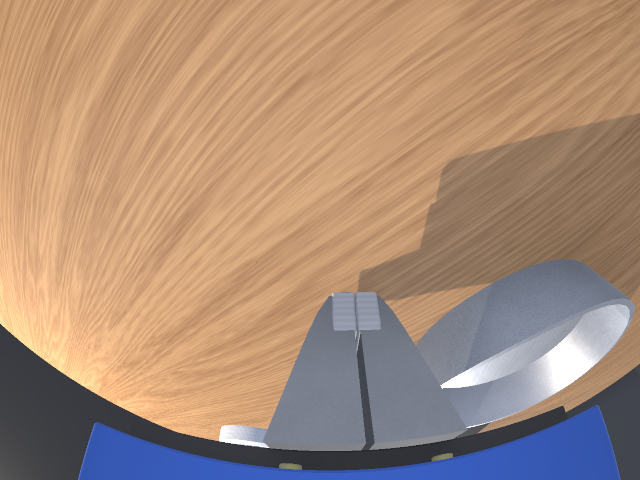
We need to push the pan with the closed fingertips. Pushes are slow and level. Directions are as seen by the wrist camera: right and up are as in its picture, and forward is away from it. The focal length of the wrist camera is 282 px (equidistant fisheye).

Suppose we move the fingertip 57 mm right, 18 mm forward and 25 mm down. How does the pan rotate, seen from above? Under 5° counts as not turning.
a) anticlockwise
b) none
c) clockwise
b

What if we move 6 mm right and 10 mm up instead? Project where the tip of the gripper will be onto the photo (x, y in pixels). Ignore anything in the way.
(368, 281)
